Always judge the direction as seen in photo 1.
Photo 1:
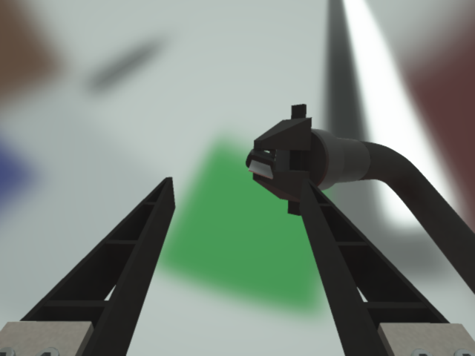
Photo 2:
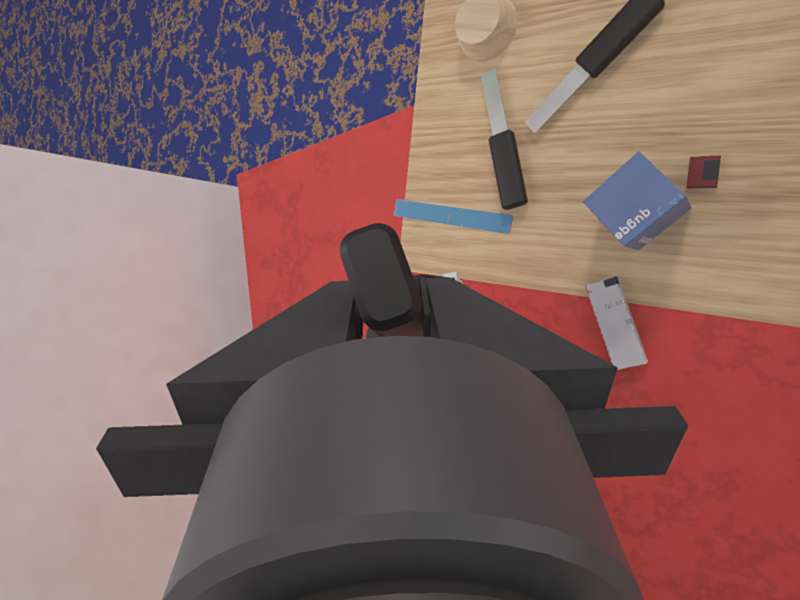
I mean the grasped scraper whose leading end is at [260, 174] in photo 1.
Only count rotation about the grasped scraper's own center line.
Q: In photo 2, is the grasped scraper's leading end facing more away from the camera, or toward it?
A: Away

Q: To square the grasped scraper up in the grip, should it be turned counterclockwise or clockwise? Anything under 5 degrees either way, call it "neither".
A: Counterclockwise

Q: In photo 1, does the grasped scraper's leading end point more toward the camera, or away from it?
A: Toward
